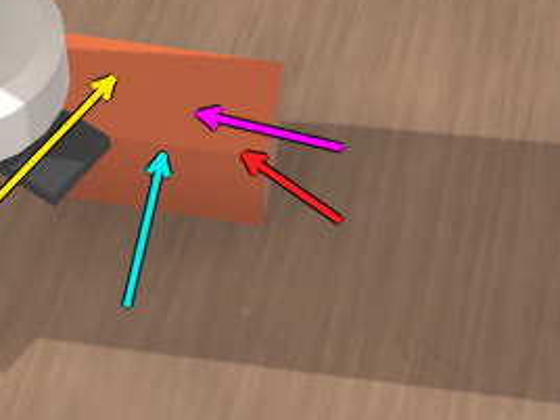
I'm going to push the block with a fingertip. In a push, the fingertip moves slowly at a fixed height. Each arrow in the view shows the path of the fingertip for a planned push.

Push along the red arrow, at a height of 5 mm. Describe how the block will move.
It slides, and turns counterclockwise by about 10° (seen from above).

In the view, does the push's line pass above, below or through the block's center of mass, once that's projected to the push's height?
Above it

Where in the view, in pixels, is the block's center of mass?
(164, 129)
